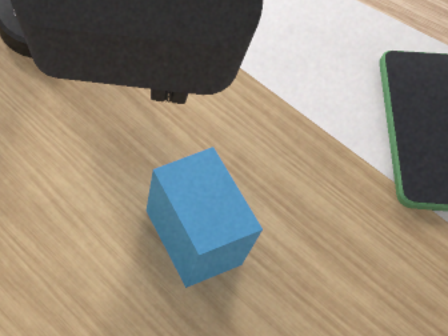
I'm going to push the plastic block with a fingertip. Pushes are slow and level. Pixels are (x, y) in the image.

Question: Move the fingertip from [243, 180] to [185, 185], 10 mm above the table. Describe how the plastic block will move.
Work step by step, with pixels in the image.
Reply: In the image, it goes mostly left.
The center of mass is at [199, 219]. Projected to the push's height, it's at [194, 231].
The push's line passes above the center of mass.
Pushing left, above the center of mass, turns it counterclockwise.
Answer: It slides, and turns counterclockwise by about 30° (seen from above).
